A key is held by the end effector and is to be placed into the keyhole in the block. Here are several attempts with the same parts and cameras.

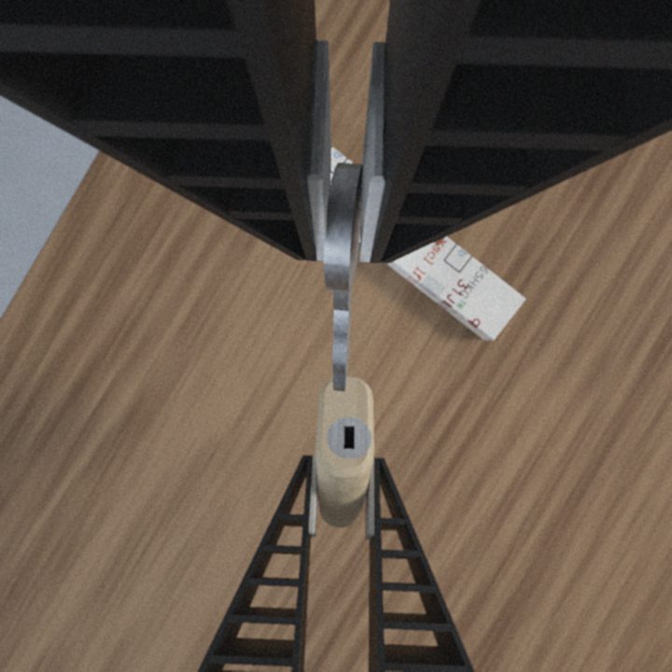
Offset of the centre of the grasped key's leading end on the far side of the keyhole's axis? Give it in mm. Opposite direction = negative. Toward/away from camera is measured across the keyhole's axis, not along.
-1.3
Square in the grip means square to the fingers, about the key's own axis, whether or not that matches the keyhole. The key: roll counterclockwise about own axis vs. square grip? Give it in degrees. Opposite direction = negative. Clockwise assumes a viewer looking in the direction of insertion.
-6
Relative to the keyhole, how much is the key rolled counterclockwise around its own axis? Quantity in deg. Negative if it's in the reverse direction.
-6
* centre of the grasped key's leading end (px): [339, 387]
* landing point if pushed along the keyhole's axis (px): [337, 440]

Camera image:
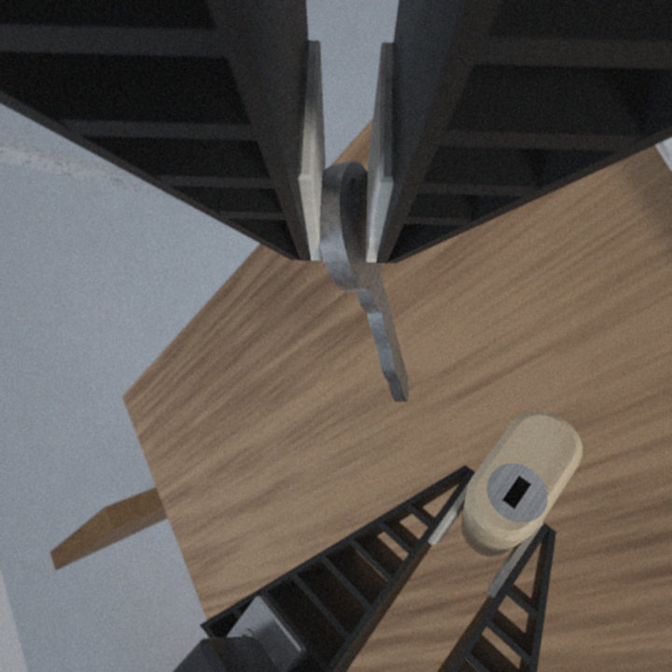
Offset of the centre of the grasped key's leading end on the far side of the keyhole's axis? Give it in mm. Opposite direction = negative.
11.2
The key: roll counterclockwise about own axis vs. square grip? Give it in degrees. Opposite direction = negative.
-16
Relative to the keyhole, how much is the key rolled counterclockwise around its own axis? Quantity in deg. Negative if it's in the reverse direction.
30
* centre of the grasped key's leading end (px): [401, 398]
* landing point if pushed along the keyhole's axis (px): [408, 427]

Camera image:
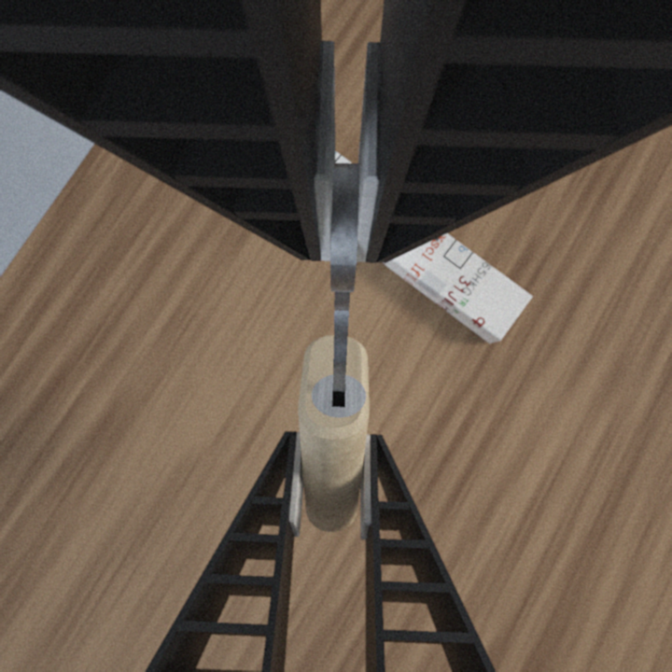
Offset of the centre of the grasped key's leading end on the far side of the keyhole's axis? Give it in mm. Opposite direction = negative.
0.0
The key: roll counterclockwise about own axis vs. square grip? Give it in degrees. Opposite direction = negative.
0
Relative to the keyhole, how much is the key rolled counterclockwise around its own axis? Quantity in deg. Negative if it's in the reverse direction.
0
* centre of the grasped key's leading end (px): [339, 387]
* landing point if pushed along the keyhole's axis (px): [338, 395]

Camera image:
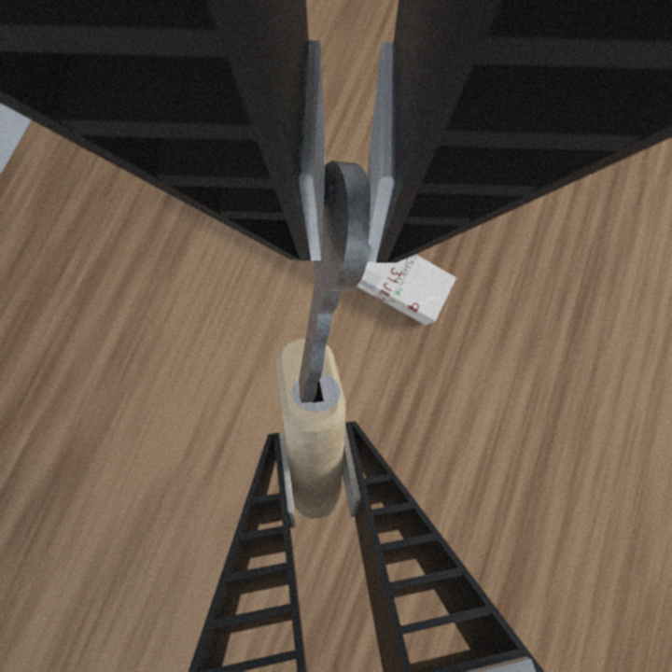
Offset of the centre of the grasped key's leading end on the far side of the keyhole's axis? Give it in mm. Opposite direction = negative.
-11.7
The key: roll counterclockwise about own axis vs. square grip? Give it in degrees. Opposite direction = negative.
17
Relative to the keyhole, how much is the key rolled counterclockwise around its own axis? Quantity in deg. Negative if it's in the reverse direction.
4
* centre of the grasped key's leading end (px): [306, 399]
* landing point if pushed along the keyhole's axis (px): [307, 431]

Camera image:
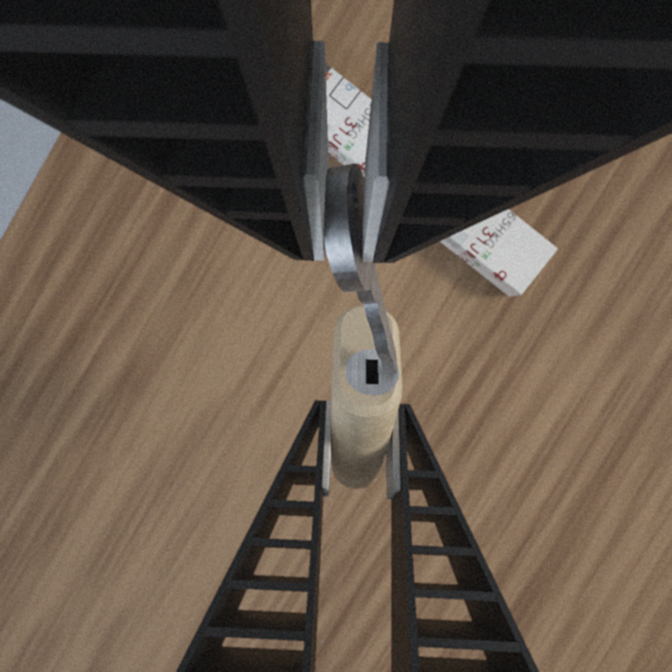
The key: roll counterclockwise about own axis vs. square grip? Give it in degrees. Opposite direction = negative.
-6
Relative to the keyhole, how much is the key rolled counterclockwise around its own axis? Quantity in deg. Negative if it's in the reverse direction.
-5
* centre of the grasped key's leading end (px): [391, 370]
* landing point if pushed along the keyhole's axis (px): [391, 372]

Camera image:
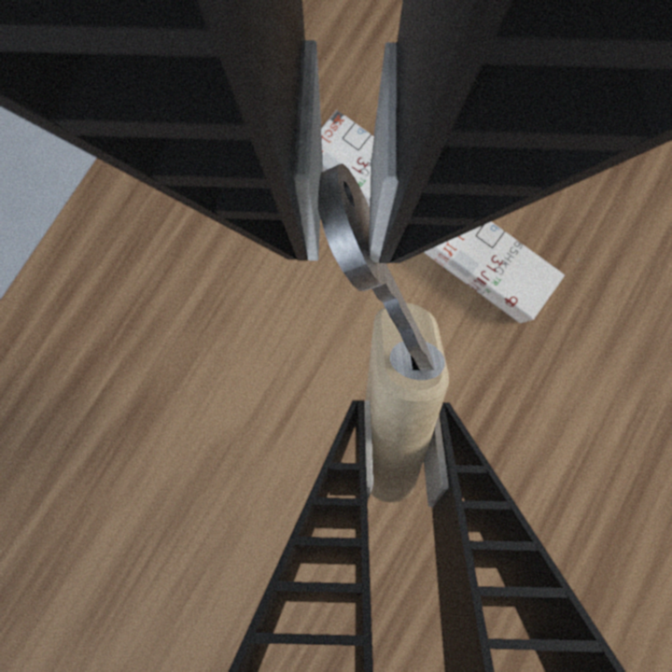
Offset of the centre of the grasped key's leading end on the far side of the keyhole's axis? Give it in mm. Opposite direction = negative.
-2.5
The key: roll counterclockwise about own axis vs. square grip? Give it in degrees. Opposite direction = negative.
1
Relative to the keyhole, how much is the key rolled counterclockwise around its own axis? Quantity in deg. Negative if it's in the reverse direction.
-1
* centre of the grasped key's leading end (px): [427, 367]
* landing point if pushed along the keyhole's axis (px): [427, 370]

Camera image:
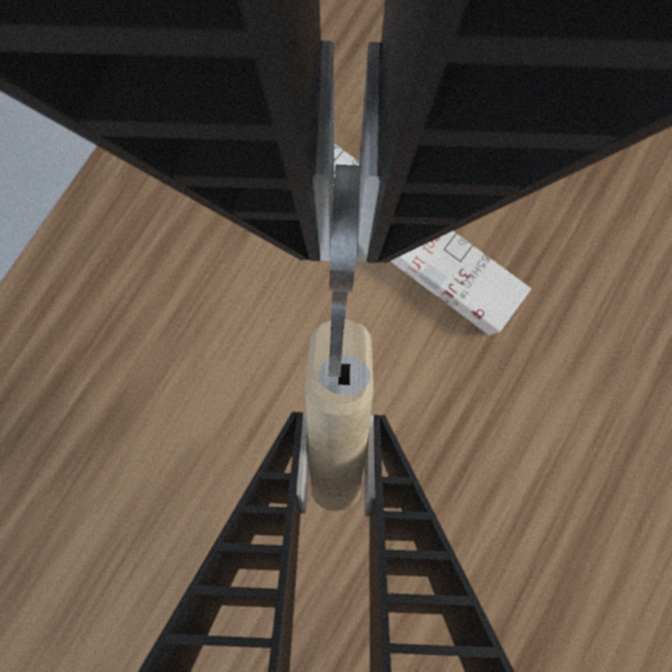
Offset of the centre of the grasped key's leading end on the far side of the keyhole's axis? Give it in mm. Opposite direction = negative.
-2.0
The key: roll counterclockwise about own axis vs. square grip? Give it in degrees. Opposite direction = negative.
0
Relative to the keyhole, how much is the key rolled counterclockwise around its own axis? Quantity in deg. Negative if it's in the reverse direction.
0
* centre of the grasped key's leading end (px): [334, 373]
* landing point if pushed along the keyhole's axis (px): [334, 380]

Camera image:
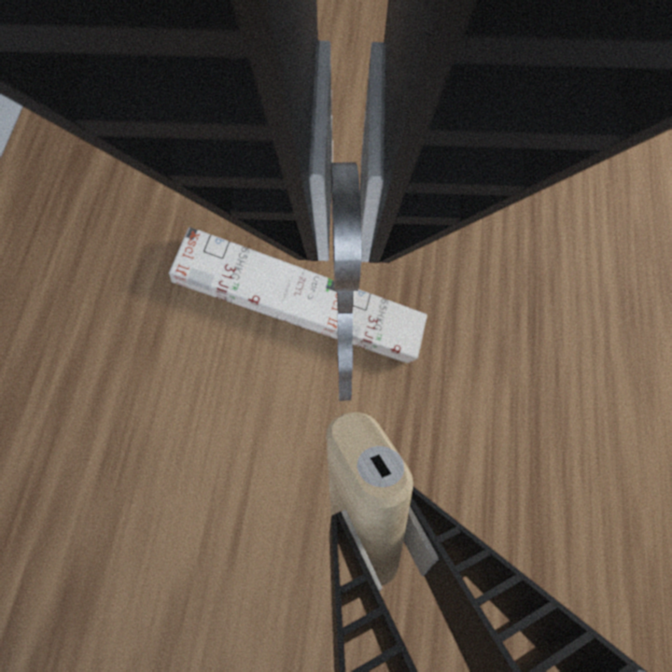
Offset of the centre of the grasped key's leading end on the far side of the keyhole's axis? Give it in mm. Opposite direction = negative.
-2.7
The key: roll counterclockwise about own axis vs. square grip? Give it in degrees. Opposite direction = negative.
4
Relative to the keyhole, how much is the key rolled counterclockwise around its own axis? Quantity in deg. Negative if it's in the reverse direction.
-23
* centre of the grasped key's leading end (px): [345, 397]
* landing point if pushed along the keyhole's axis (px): [346, 472]
